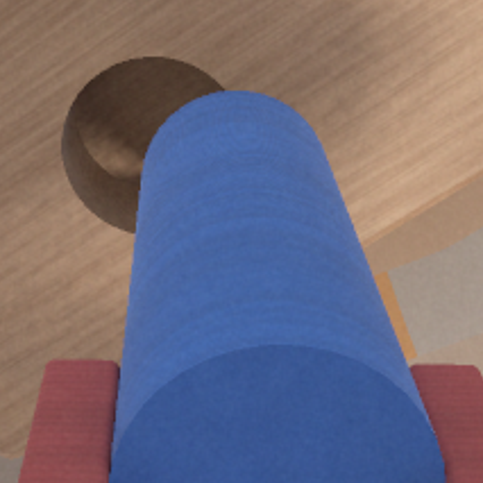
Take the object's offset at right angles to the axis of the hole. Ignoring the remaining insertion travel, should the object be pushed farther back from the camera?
No.
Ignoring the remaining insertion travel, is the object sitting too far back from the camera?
Yes.
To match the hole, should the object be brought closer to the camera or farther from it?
Closer
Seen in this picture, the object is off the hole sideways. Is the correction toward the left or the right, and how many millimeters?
Toward the left, 13.0 mm
